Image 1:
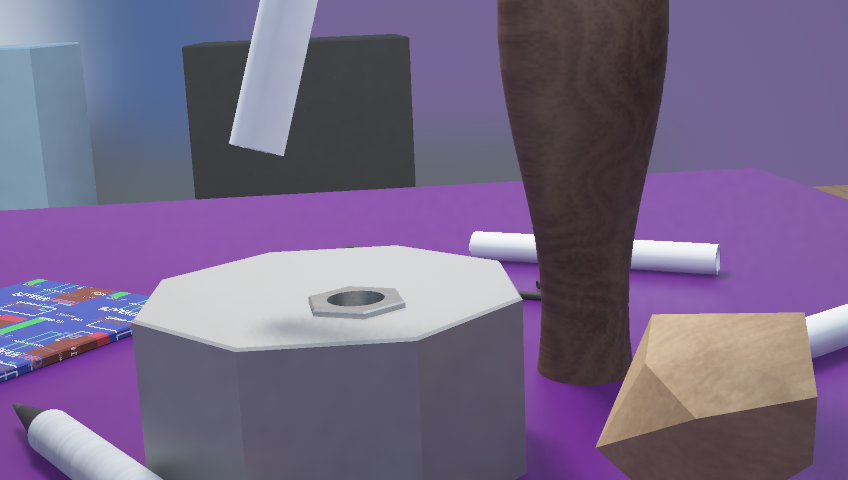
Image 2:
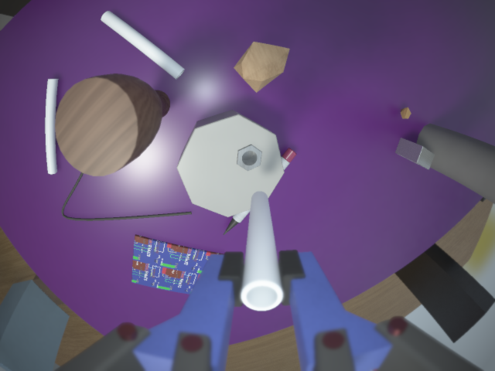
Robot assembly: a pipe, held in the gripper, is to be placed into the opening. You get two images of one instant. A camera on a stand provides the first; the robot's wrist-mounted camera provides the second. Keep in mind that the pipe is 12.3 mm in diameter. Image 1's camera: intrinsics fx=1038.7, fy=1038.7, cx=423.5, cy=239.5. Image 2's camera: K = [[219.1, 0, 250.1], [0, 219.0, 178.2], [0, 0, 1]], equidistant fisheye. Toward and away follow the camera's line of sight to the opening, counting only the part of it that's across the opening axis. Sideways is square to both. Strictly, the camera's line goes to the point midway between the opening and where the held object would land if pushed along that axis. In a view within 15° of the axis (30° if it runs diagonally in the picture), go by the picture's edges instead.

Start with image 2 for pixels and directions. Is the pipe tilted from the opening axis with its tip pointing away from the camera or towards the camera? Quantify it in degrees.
away, 17.4 degrees
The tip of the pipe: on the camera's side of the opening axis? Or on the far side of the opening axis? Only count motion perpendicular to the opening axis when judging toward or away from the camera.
far side
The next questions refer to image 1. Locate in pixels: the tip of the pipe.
[256, 149]
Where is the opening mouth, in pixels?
[355, 298]
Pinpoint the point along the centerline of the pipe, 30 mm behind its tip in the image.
[285, 17]
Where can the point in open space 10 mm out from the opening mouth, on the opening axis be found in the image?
[353, 255]
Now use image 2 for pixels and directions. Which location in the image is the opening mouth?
[249, 158]
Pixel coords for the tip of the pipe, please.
[259, 199]
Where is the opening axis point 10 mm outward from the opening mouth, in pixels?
[252, 162]
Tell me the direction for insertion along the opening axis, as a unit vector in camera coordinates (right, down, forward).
[-0.20, -0.39, 0.90]
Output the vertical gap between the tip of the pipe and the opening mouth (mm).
34.3 mm
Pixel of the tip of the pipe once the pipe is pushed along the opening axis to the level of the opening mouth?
[250, 180]
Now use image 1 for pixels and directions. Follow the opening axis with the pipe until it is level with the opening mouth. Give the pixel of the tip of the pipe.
[267, 298]
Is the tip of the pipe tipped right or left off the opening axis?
left
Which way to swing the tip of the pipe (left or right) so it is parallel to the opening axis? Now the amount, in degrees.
right, 16.1 degrees
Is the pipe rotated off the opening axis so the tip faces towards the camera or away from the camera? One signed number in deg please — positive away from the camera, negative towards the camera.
-8.8
